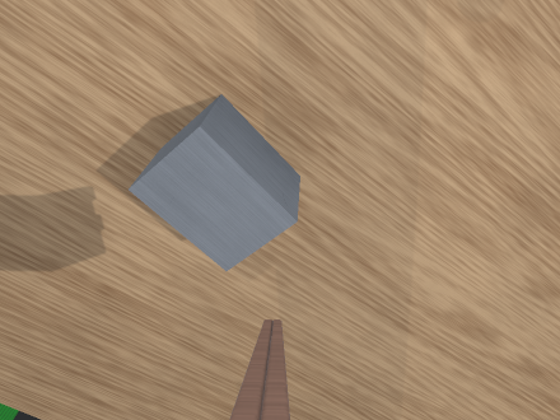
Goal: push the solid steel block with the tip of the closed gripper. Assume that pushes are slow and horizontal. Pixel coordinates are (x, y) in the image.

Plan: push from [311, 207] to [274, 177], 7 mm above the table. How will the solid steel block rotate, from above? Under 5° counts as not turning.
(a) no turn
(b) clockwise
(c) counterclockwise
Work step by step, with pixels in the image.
In the image, it goes mostly left.
The center of mass is at [224, 182]. Projected to the push's height, it's at [230, 167].
The push's line passes above the center of mass.
Pushing left, above the center of mass, turns it counterclockwise.
Answer: c
